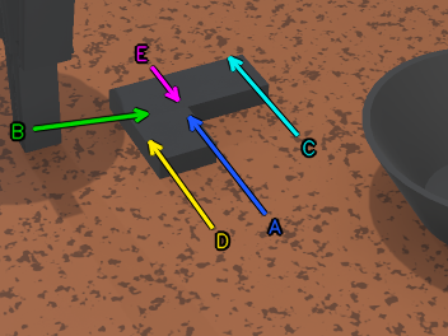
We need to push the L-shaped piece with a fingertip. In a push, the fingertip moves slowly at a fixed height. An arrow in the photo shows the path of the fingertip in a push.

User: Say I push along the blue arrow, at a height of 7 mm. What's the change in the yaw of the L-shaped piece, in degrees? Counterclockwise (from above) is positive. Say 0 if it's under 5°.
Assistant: 0
